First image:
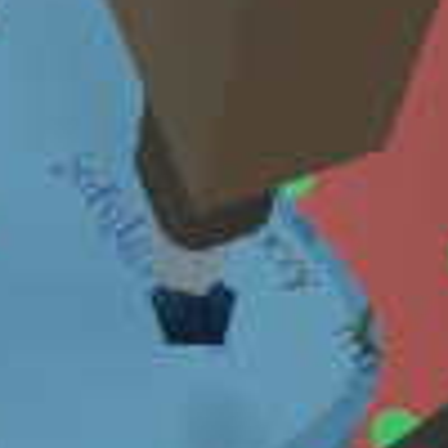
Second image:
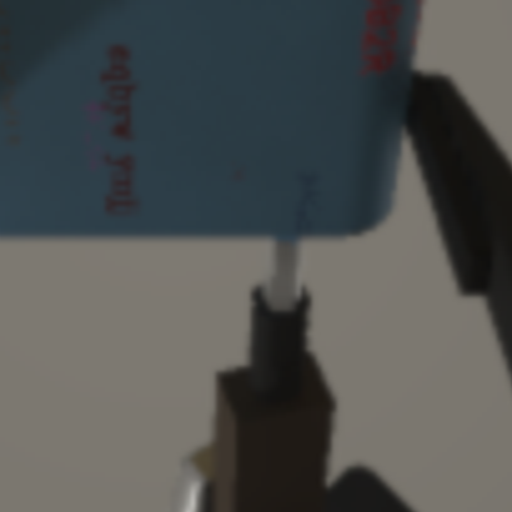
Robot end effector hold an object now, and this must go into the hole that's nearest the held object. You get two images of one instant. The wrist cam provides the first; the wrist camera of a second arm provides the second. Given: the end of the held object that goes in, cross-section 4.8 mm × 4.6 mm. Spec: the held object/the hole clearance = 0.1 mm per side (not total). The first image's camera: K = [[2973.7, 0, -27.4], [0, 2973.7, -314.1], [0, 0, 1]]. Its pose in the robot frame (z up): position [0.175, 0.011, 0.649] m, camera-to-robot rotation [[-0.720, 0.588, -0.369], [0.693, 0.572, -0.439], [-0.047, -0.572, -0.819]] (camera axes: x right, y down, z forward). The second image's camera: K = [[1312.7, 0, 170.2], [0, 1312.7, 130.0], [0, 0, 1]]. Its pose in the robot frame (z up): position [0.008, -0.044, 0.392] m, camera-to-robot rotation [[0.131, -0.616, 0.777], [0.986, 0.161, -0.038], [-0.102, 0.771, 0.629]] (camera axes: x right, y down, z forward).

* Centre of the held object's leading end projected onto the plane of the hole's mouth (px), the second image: (289, 194)
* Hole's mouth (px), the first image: (193, 307)
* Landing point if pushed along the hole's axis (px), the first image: (178, 290)
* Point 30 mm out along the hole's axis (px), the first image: (237, 106)
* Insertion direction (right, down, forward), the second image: [0.00, -0.77, -0.64]
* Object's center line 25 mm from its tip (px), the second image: (276, 367)
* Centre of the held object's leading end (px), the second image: (286, 230)
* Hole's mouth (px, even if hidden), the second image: (299, 194)

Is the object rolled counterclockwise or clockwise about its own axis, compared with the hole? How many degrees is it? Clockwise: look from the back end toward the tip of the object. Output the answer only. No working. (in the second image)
16 degrees clockwise

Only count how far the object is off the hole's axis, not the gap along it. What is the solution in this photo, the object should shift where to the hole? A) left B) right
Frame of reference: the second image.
B

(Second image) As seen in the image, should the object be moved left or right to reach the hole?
Right
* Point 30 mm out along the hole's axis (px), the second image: (285, 362)
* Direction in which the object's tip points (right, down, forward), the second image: [-0.01, -0.77, -0.64]
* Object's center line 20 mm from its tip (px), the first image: (216, 118)
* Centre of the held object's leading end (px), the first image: (186, 255)

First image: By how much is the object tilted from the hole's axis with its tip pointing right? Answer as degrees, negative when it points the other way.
0
